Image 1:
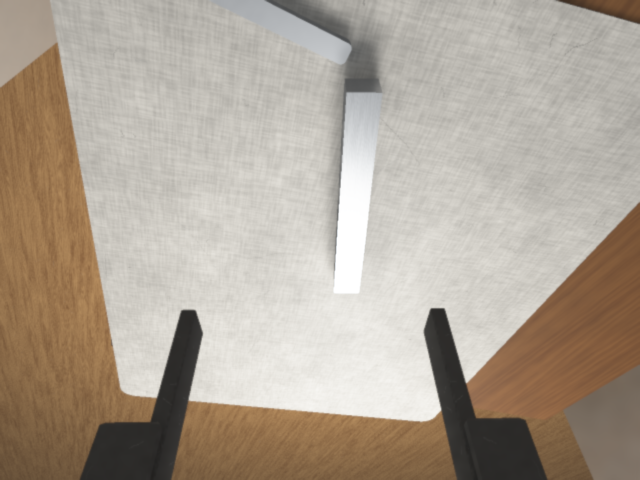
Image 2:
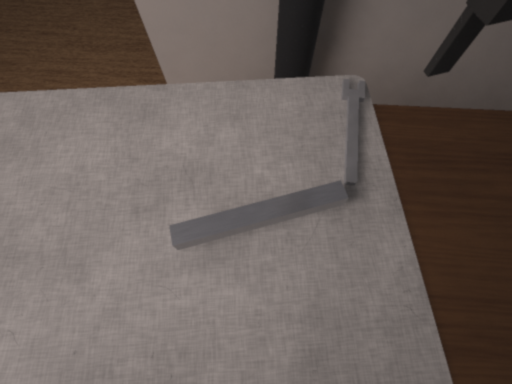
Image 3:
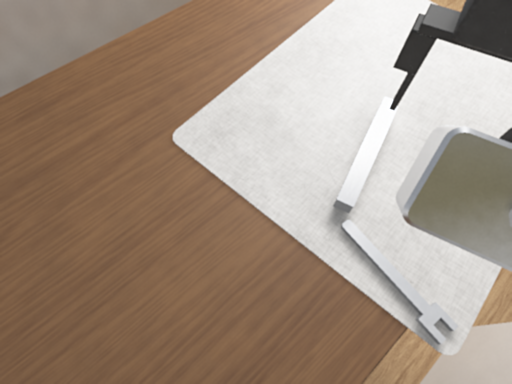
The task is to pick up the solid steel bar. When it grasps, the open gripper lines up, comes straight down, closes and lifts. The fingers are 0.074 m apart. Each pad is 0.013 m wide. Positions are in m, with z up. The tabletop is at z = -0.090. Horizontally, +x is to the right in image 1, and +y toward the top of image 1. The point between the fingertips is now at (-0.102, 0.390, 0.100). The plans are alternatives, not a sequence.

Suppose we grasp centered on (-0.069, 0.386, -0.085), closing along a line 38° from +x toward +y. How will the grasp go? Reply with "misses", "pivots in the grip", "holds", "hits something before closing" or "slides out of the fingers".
slides out of the fingers

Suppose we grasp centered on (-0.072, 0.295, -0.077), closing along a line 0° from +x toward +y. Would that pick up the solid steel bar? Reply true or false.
true

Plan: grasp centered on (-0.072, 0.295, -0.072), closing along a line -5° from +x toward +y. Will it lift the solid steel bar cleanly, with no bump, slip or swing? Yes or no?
Yes

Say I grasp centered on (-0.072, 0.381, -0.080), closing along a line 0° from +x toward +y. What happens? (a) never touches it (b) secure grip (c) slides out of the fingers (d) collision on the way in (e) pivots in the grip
e

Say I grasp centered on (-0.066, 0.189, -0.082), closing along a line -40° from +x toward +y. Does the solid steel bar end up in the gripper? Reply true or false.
false

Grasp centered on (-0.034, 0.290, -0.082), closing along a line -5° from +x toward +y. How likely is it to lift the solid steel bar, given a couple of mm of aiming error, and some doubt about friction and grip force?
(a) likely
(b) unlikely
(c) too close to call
b

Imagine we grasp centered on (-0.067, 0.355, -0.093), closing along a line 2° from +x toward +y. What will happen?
A finger hits the table on the way in.

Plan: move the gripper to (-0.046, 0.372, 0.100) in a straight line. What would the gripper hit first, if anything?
Nothing

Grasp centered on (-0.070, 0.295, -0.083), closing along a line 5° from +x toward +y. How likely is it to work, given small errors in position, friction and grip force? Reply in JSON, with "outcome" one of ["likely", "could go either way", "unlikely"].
{"outcome": "likely"}

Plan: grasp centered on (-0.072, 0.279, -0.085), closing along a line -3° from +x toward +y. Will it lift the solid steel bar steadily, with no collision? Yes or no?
Yes

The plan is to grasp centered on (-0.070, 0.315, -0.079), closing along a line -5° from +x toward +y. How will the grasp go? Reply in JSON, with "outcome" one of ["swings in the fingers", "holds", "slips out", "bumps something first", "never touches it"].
{"outcome": "holds"}

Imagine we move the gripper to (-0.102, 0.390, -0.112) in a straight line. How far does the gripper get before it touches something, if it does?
About 0.170 m

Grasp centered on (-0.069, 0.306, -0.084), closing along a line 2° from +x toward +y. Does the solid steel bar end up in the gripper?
Yes

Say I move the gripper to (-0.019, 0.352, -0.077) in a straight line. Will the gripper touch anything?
Yes
